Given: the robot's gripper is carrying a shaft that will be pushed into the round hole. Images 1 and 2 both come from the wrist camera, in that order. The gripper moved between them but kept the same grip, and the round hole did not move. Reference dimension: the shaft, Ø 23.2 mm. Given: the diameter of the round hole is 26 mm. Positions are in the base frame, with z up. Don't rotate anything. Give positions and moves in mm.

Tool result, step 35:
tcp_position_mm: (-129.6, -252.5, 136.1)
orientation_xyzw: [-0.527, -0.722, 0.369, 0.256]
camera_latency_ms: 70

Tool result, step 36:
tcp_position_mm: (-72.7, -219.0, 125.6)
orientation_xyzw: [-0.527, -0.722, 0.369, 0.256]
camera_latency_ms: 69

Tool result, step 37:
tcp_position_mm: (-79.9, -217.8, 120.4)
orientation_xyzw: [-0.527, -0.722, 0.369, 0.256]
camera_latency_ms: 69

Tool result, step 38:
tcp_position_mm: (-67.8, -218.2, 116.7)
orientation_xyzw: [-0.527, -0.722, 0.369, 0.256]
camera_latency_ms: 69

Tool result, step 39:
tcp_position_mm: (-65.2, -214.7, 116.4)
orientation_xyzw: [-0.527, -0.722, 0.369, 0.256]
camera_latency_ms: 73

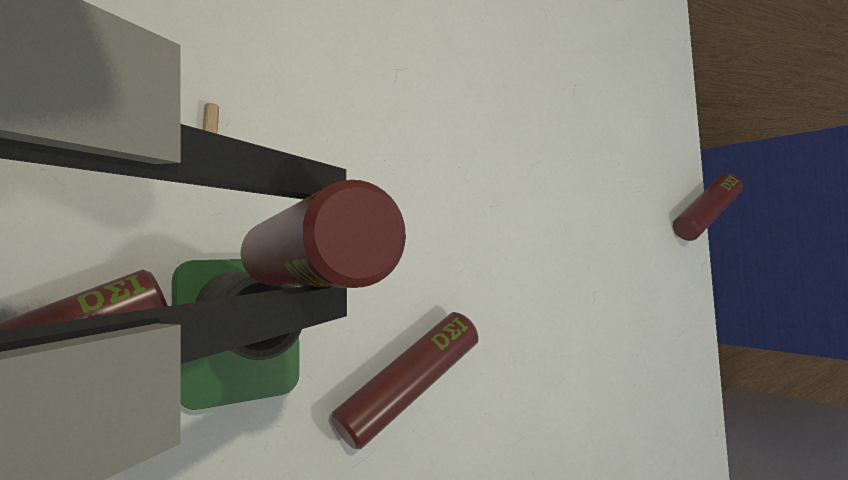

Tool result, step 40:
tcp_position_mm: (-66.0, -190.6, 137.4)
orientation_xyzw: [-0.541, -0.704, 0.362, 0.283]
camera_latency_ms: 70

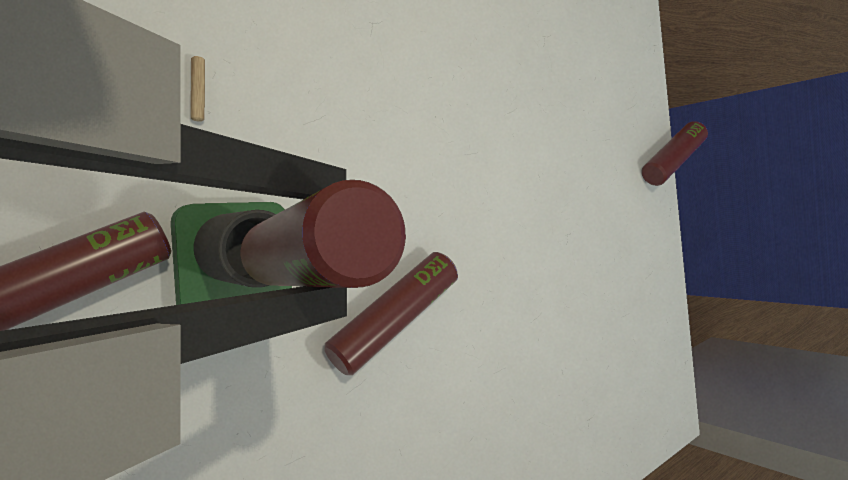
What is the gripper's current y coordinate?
-190.6 mm
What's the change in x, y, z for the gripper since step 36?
(6.7, 28.4, 11.8)
